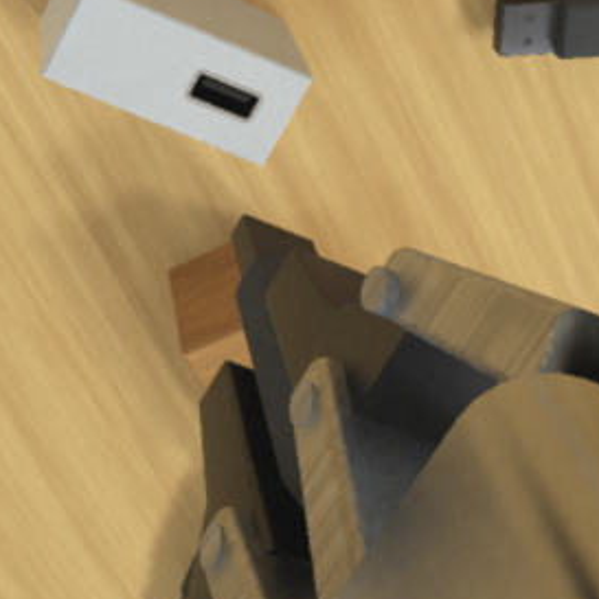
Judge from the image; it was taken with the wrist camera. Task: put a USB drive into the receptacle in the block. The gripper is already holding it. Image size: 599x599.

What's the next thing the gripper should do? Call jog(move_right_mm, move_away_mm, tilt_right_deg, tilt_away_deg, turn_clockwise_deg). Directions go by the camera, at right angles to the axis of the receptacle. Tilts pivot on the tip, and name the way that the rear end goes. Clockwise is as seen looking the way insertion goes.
jog(-0.2, -0.2, 0, 0, 0)
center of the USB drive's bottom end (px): (271, 238)
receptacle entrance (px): (224, 96)
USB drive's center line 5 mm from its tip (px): (278, 258)
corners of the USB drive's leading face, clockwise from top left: (243, 212), (313, 240), (299, 263), (229, 236)
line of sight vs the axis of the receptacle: 29 degrees
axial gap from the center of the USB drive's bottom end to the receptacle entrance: 45 mm
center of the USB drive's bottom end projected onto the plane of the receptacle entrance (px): (225, 97)
